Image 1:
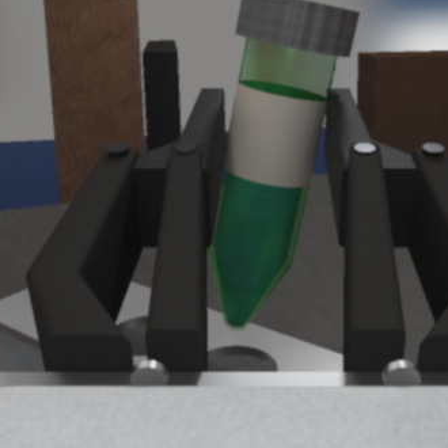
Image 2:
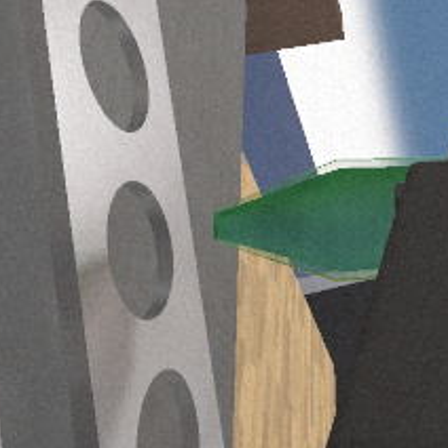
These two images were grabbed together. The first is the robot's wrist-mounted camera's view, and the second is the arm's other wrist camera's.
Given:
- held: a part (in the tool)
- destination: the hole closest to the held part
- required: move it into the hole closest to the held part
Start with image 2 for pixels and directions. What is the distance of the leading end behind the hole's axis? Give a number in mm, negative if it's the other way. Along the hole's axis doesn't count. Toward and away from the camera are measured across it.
4

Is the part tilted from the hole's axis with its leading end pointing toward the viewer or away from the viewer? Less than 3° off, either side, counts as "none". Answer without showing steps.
Toward

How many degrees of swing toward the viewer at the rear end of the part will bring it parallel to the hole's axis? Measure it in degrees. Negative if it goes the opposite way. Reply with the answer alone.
7

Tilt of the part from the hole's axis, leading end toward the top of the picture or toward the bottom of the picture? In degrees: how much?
Up, 10°

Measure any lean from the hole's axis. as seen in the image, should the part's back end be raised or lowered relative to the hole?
it should be raised.
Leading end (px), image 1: (235, 324)
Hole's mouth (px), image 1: (232, 369)
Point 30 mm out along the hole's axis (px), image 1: (230, 275)
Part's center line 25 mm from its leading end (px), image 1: (250, 247)
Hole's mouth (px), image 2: (143, 248)
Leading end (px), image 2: (216, 225)
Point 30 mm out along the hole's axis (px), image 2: (303, 214)
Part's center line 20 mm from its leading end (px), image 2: (319, 220)
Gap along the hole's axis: 12 mm
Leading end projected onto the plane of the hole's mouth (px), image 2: (150, 239)
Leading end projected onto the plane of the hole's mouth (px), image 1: (236, 362)
